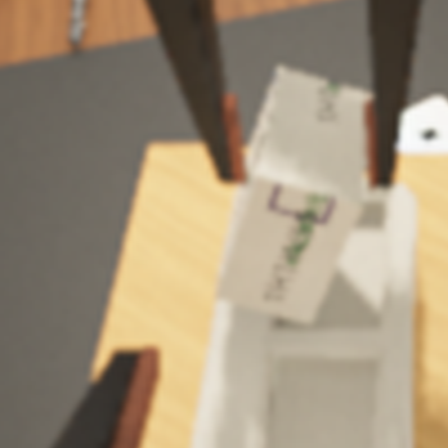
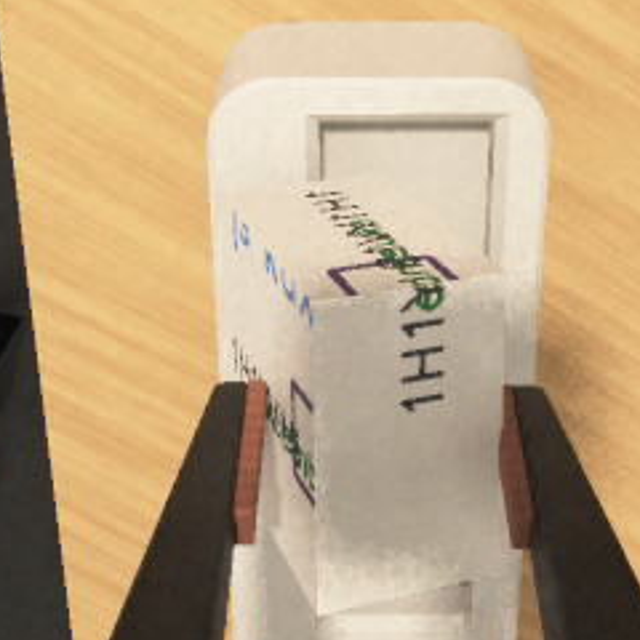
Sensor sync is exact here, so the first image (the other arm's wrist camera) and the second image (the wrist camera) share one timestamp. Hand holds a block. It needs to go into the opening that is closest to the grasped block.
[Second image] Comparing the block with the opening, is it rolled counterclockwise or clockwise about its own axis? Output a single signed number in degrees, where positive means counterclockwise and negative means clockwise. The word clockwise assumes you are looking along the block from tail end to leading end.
-1

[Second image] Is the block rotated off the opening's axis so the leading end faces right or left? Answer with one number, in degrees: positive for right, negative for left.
-20

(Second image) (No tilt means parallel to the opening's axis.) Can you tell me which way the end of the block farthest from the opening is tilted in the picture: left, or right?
Right

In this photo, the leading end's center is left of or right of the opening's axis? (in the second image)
left

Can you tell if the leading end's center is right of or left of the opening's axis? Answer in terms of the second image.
left

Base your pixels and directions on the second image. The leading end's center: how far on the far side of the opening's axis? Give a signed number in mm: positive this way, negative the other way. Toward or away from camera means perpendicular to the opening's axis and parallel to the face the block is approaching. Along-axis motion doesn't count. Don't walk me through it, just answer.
6

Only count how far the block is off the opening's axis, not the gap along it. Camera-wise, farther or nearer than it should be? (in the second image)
Farther

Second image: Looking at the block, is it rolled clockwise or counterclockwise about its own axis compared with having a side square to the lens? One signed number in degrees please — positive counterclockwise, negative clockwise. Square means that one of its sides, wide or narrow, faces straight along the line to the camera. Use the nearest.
-34

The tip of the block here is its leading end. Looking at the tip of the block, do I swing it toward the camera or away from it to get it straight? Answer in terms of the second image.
Toward

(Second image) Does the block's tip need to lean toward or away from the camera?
It needs to lean toward the camera.

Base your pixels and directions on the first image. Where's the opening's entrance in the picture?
[334, 256]

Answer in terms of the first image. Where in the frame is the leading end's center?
[271, 252]

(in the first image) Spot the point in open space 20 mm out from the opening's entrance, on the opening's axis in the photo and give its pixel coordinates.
[330, 206]

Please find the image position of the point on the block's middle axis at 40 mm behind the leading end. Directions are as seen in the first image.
[317, 137]

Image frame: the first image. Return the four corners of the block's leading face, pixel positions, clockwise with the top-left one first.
[236, 186], [324, 211], [310, 325], [213, 298]

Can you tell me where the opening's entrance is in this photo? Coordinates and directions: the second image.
[405, 256]

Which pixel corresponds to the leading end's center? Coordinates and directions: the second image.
[303, 316]

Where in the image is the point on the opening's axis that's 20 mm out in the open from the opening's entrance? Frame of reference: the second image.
[410, 326]

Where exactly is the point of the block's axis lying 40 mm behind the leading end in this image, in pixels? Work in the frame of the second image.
[406, 441]

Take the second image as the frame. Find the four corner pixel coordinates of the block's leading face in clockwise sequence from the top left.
[218, 192], [380, 172], [380, 427], [229, 456]

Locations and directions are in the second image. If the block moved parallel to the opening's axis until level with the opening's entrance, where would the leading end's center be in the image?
[305, 289]

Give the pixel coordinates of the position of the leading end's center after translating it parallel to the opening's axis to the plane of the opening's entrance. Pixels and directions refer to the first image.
[274, 272]

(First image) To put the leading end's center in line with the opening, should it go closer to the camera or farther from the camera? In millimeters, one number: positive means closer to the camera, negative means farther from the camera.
-3

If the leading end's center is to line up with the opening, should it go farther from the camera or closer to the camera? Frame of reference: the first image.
farther

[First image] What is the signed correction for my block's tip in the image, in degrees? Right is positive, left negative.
21°
